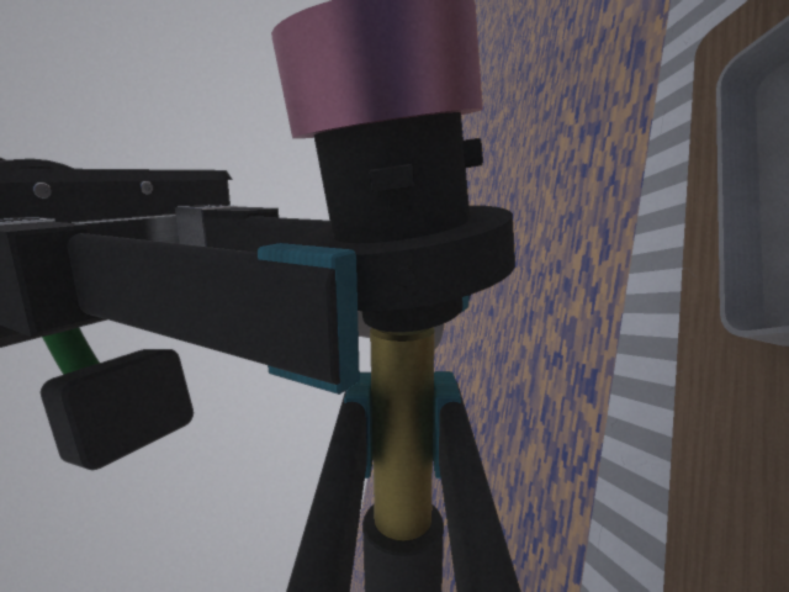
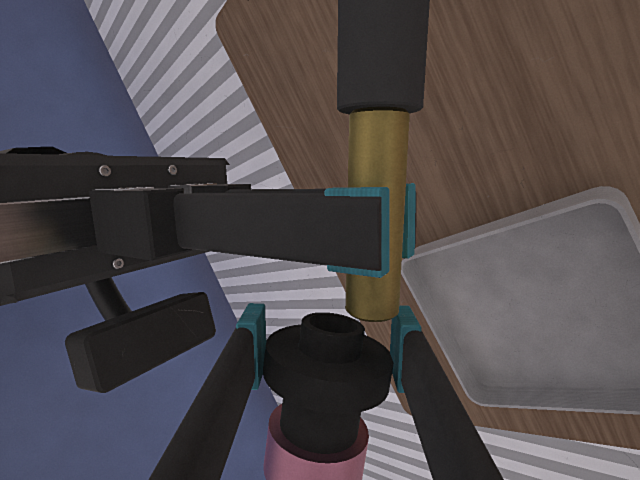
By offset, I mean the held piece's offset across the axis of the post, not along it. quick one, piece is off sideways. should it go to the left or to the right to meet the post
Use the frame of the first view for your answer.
to the left
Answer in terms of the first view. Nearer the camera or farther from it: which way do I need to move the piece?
Farther from it.
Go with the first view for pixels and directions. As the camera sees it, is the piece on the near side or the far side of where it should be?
the near side
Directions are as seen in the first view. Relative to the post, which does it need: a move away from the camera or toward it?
away
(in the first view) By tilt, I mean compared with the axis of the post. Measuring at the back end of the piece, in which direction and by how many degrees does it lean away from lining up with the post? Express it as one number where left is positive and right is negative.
+7.5°
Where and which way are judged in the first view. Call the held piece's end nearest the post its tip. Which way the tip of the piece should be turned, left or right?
It should be turned to the left.
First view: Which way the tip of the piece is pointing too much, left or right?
It points too much to the right.
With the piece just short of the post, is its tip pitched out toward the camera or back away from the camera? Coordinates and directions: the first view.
Back away from the camera
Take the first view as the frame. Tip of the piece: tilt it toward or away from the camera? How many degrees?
Toward, 3.9°
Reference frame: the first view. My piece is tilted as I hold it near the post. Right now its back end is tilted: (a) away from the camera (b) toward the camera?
b
